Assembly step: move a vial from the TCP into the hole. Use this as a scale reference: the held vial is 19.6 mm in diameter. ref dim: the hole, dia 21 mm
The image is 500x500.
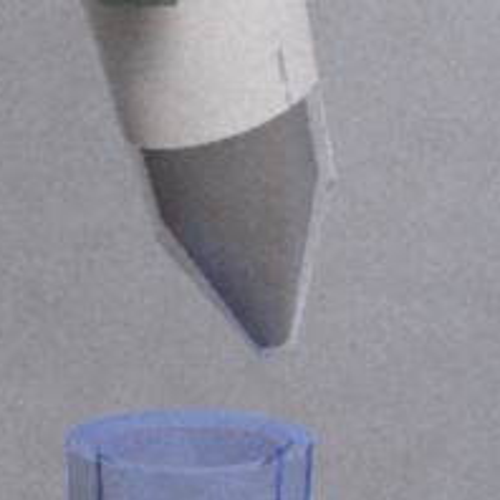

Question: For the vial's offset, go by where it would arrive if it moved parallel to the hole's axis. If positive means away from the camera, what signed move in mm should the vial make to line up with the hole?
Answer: -6.2 mm
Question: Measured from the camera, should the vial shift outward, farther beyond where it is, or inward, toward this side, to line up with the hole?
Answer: Inward
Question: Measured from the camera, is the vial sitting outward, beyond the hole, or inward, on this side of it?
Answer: Outward
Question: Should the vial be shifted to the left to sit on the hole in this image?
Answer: Yes
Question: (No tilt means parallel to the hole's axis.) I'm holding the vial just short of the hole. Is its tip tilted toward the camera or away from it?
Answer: Away from the camera.
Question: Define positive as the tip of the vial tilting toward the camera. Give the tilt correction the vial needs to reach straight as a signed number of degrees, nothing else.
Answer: 22
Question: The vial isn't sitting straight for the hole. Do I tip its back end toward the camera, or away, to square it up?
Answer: Away
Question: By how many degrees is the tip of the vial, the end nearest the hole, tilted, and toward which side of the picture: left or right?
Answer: 15° to the right
